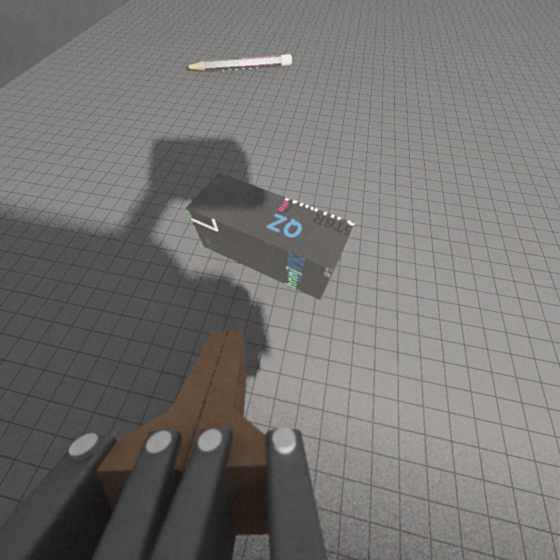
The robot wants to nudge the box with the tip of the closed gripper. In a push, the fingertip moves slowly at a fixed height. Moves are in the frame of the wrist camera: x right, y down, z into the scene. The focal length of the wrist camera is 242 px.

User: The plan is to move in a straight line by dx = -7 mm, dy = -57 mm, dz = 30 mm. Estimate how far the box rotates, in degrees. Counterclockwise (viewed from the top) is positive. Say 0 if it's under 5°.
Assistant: -24
